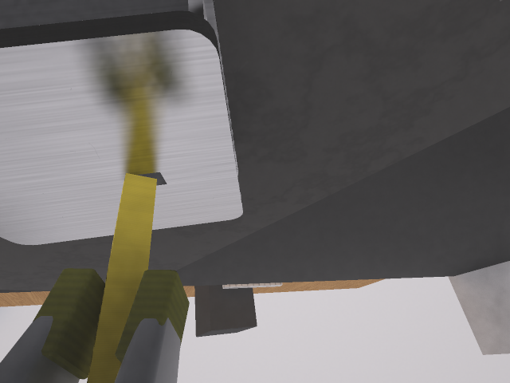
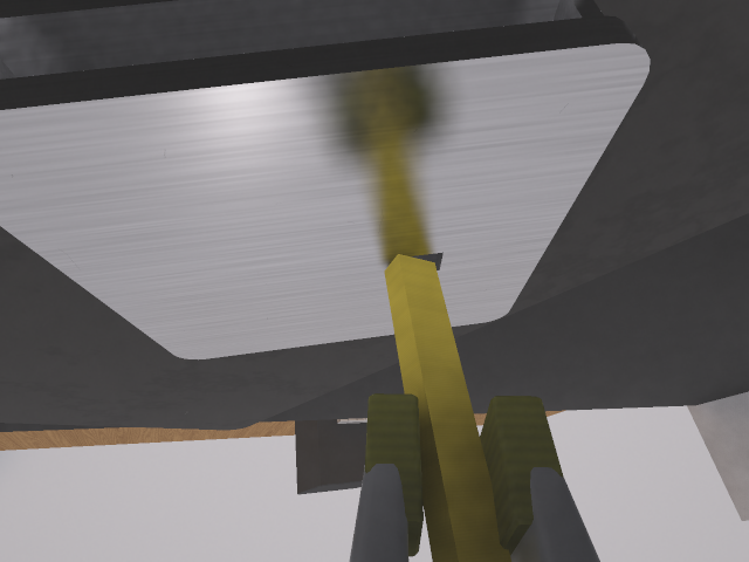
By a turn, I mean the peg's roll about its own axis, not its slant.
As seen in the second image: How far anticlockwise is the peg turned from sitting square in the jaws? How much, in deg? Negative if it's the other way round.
-28.9
